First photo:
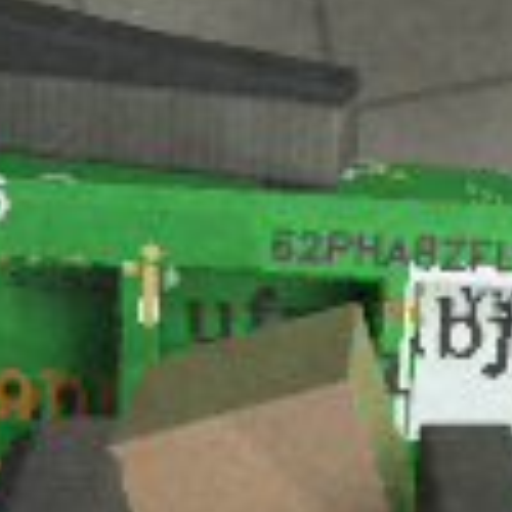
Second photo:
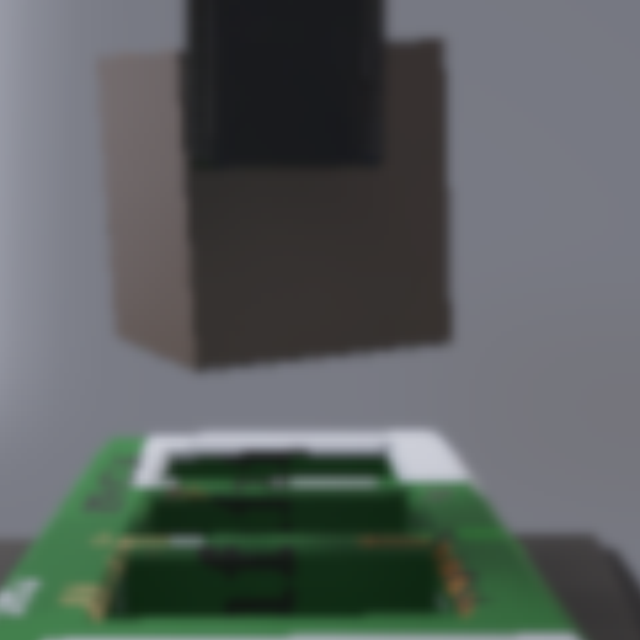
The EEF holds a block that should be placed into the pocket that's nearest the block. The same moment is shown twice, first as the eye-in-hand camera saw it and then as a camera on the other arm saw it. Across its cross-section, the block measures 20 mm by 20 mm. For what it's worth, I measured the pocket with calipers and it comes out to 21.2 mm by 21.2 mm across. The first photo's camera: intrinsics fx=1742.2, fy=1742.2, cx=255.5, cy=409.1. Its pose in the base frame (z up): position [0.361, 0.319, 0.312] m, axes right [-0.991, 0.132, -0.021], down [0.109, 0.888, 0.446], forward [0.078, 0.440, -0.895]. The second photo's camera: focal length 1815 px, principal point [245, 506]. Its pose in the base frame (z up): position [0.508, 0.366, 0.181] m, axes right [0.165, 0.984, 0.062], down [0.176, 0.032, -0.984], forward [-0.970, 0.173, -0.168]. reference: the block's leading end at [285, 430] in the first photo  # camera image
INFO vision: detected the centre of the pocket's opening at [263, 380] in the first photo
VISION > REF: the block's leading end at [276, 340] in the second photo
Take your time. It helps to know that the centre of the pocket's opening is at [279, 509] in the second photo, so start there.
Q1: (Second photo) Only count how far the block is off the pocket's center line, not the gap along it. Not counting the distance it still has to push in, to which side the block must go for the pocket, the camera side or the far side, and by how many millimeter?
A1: To the camera side, 2.1 mm.
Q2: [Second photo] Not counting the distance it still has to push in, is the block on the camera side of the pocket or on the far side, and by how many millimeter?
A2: On the far side, 2.1 mm.
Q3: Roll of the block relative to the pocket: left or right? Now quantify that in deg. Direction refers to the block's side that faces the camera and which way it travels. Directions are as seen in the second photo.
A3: right, 21.1 degrees
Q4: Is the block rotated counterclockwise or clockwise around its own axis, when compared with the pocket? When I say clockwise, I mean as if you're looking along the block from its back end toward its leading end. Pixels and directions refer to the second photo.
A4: counterclockwise
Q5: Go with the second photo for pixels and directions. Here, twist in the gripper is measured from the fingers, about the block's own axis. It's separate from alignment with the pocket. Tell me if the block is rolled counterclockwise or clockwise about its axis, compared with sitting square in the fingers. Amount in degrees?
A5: counterclockwise, 18.4 degrees
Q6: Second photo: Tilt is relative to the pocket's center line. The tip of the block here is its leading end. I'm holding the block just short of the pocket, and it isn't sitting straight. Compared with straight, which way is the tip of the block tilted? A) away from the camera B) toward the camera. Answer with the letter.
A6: A
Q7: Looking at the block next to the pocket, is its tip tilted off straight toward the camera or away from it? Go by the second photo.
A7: Its tip is tilted off away from the camera.
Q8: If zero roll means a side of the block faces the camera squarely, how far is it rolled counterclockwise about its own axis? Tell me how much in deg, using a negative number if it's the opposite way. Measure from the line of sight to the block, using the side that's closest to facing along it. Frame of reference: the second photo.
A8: 20.9
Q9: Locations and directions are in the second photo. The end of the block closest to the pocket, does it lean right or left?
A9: It leans right.
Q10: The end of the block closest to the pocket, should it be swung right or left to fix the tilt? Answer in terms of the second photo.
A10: It should be swung left.
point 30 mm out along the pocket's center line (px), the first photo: [258, 510]
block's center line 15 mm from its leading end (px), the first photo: [271, 493]
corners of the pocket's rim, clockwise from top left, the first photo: [159, 271], [379, 283], [363, 483], [153, 472]
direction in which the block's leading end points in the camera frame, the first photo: [0.09, -0.34, 0.94]
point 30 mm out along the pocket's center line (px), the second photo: [274, 109]
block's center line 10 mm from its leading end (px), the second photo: [270, 209]
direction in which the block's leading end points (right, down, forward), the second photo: [0.05, 0.97, 0.24]
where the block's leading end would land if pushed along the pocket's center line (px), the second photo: [279, 504]
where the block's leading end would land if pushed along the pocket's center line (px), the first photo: [285, 380]
